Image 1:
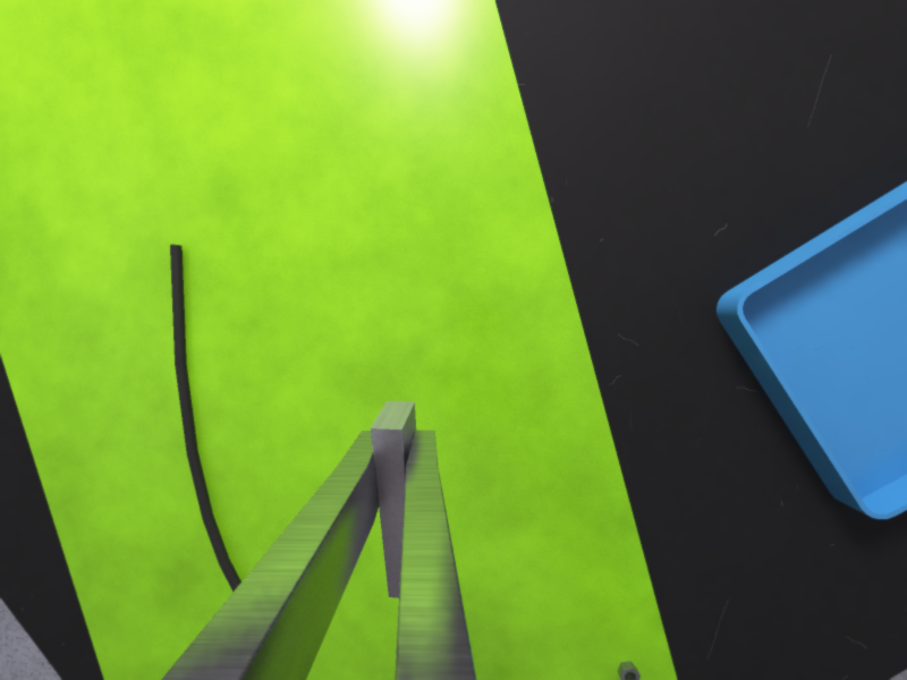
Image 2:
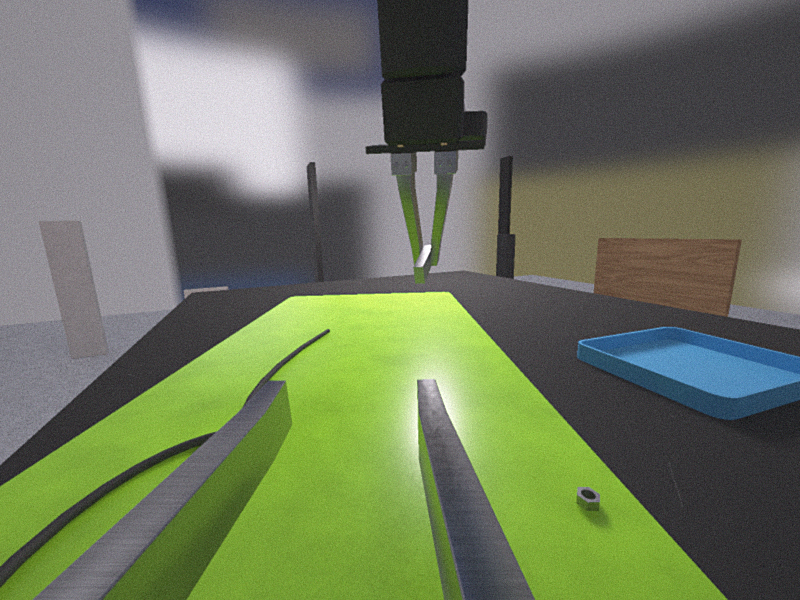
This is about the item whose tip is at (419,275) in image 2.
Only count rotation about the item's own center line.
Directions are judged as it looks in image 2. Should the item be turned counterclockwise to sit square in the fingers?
No
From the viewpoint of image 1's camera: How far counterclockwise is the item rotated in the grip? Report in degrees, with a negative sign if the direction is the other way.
-6
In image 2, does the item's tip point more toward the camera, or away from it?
Toward
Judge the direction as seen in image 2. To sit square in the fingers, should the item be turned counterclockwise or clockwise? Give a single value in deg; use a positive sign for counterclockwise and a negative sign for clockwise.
-6
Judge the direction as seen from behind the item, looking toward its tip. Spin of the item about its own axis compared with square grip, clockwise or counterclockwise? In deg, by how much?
6° clockwise
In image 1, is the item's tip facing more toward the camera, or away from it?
Away
